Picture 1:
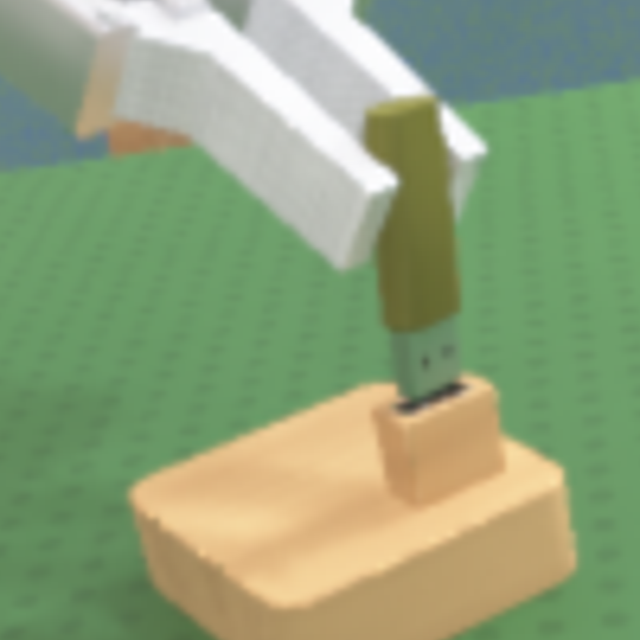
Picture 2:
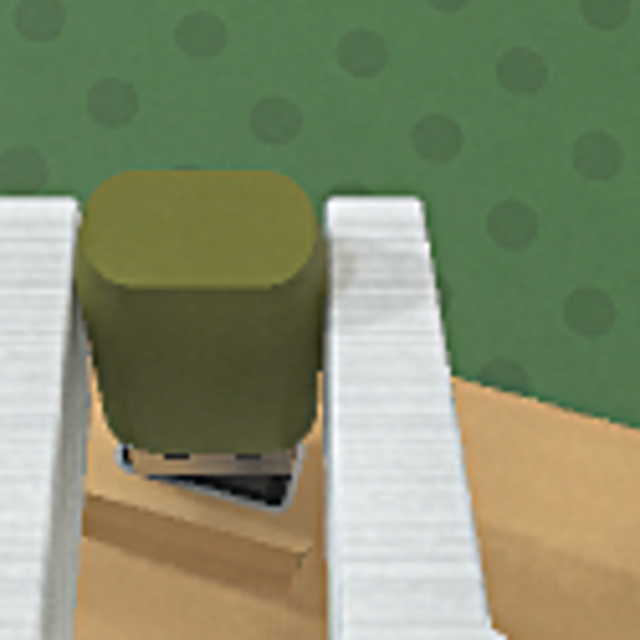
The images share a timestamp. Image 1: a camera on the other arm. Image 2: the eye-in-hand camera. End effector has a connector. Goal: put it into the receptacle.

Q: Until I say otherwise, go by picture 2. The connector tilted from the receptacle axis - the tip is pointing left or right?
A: Right

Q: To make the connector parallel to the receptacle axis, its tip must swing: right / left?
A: Left

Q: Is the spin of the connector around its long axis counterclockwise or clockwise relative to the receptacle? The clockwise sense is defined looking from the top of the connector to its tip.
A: Counterclockwise

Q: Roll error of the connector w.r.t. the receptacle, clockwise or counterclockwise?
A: Counterclockwise

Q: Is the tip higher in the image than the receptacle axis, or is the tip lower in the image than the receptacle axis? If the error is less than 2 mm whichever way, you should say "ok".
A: ok

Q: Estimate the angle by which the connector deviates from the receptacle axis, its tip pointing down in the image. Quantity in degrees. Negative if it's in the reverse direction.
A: 1
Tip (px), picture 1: (429, 386)
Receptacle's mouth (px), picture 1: (432, 397)
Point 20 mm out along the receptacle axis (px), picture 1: (411, 287)
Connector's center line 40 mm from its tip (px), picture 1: (405, 151)
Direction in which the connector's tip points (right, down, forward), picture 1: [0.07, 0.91, 0.42]
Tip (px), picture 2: (214, 445)
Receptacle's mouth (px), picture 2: (210, 453)
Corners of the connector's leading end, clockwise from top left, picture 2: (134, 415), (294, 415), (294, 474), (133, 474)
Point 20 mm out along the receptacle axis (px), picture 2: (228, 383)
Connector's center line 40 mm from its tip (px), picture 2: (201, 270)
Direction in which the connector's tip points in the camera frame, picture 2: [0.00, 0.30, 0.95]
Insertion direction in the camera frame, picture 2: [-0.08, 0.28, 0.96]
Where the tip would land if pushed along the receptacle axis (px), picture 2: (212, 452)
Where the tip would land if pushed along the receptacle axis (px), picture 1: (432, 398)
